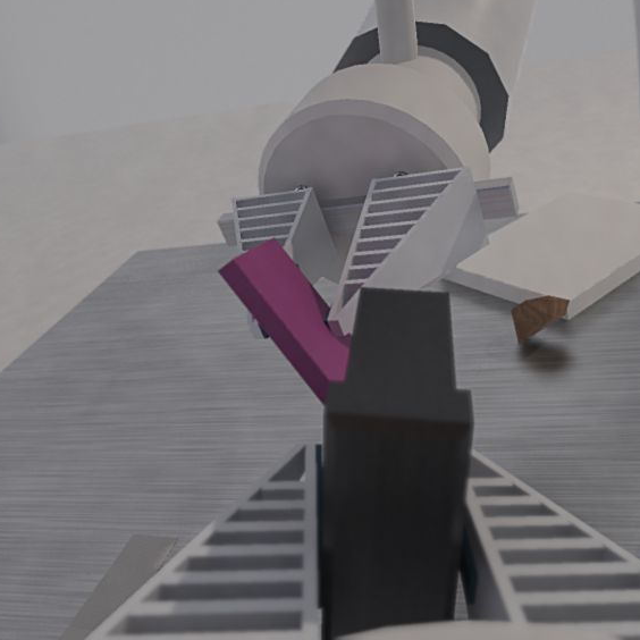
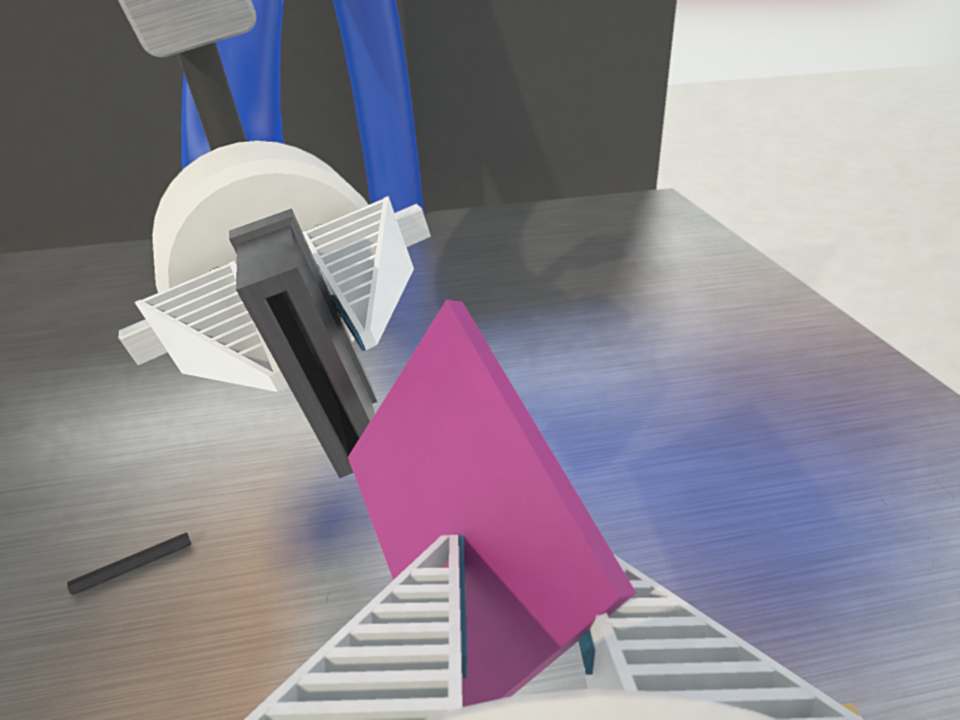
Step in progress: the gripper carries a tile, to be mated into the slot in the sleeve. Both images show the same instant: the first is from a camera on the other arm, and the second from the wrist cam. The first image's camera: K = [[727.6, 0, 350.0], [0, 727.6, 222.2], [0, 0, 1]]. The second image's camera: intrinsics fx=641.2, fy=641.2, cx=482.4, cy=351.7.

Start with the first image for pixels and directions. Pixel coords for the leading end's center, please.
[306, 367]

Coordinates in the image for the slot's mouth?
[395, 447]

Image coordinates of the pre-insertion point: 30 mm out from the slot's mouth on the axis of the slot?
[400, 355]

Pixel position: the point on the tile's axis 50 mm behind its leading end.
[321, 321]

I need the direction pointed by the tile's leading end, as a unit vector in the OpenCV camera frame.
[-0.02, 0.04, -1.00]

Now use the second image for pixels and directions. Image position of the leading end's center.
[400, 385]

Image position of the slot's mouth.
[320, 384]

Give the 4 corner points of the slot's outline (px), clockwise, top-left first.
[265, 299], [285, 292], [366, 453], [349, 460]

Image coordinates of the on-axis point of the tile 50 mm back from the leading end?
[495, 590]

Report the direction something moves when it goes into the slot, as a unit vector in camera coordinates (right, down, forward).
[-0.30, -0.50, 0.81]

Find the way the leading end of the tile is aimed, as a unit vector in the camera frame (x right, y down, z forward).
[-0.42, -0.71, 0.57]

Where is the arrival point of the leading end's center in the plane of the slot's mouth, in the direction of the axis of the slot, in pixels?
[386, 346]

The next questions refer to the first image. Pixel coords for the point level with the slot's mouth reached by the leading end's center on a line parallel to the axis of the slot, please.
[291, 423]

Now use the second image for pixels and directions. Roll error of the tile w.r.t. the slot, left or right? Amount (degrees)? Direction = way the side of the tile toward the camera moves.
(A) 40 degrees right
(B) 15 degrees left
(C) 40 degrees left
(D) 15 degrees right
A

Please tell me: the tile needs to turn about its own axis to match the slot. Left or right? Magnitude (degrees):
left, 40 degrees

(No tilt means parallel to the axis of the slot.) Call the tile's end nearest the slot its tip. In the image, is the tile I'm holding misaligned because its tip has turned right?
No

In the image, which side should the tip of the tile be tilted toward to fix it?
Right

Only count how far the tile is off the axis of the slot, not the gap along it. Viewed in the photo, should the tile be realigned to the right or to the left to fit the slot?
Left

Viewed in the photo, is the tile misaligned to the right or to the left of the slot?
Right

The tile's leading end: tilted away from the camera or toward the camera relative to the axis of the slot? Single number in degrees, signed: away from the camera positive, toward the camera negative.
-19

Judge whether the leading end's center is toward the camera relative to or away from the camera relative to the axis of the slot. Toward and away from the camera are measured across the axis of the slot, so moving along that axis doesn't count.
toward

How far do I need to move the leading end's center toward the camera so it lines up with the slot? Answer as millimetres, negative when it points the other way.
-6.0

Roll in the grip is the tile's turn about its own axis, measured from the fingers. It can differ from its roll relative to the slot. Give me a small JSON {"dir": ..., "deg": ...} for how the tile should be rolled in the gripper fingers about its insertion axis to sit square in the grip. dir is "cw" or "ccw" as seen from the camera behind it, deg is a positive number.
{"dir": "ccw", "deg": 31}

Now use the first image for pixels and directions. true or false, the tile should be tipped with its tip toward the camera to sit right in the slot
false

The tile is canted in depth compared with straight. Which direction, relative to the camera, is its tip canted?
Toward the camera
